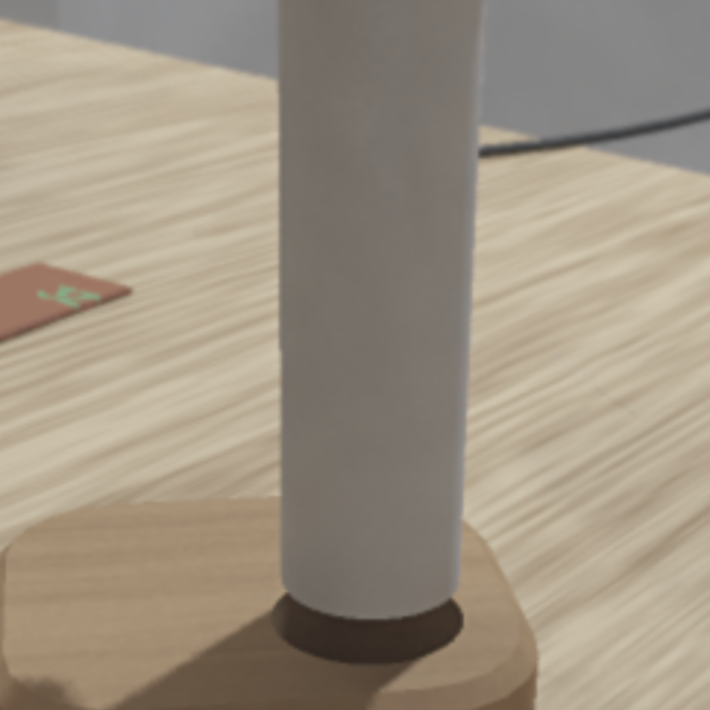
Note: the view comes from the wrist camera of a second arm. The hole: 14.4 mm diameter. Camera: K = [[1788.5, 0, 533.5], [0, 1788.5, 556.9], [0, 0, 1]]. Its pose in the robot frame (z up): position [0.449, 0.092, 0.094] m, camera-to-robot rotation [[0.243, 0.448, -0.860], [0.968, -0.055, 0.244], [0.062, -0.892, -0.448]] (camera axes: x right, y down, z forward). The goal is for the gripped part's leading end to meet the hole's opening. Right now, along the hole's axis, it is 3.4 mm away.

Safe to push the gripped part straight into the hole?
Yes. It's lined up and straight, so push it straight in.

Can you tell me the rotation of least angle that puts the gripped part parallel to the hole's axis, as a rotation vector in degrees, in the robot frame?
[0, 0, 0]

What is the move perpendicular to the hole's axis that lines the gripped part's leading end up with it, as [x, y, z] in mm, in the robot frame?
[0.0, -0.1, 0.0]

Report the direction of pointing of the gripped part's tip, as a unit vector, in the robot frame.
[0.01, 0.00, -1.00]
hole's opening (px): [367, 616]
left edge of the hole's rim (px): [271, 614]
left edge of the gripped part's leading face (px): [280, 574]
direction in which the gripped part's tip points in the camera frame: [-0.06, 0.89, 0.44]
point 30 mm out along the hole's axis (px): [377, 225]
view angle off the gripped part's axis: 63 degrees
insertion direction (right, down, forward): [-0.06, 0.89, 0.45]
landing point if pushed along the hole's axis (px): [369, 616]
